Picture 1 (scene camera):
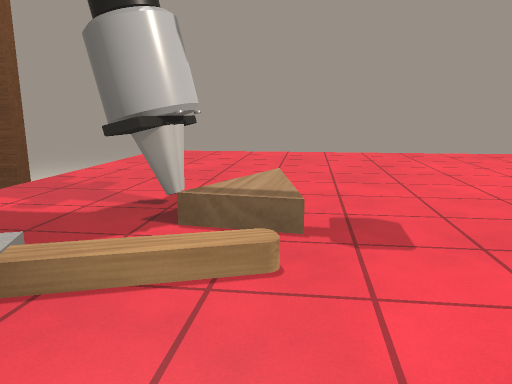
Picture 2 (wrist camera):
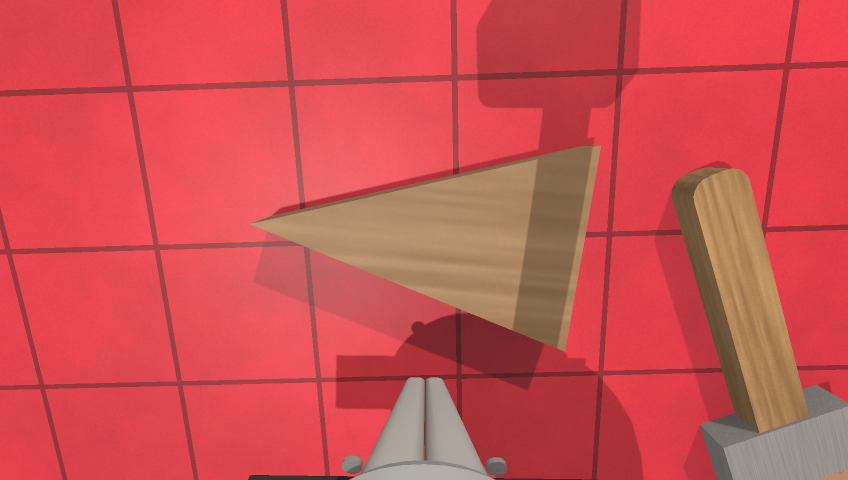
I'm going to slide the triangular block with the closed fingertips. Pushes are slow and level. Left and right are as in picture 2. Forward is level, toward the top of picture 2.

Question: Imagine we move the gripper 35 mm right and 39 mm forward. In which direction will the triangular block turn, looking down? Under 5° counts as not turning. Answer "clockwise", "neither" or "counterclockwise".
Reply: counterclockwise

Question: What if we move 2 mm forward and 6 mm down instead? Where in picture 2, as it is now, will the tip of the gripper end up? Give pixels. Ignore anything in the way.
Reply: (423, 371)
